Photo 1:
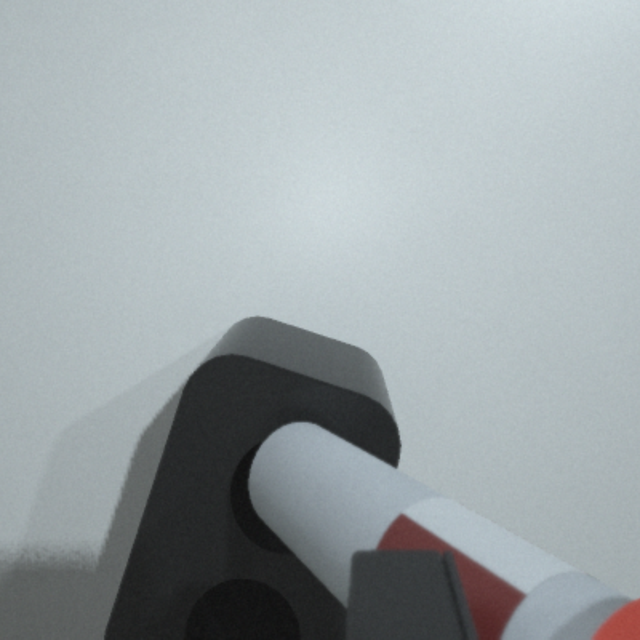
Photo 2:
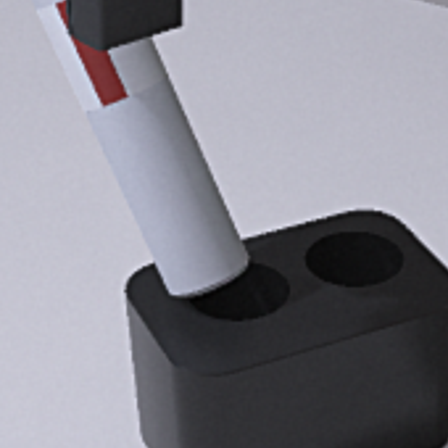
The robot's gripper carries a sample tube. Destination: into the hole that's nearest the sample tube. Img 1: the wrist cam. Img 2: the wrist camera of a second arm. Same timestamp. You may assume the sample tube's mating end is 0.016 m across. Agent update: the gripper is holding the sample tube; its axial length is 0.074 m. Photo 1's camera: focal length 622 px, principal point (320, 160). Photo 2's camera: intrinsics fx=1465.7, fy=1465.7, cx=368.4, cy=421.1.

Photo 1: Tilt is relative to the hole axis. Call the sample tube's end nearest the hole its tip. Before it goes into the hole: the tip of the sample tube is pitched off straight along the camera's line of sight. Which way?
Away from the lens

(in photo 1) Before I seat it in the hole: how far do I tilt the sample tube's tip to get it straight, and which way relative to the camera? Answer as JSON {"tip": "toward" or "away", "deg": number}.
{"tip": "toward", "deg": 9}

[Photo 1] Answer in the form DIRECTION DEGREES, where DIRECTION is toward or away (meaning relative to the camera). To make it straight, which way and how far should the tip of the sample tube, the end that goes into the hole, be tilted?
toward 9

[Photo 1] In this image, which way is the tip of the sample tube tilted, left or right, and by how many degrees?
Left, 26 degrees

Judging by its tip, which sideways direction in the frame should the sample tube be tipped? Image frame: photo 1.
Right

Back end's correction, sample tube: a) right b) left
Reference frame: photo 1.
b

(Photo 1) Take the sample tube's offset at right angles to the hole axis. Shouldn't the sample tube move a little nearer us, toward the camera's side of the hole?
No

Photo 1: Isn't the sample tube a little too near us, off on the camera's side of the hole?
Yes

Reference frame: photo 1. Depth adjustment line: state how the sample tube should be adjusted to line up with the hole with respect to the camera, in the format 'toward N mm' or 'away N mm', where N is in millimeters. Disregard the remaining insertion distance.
away 5.4 mm
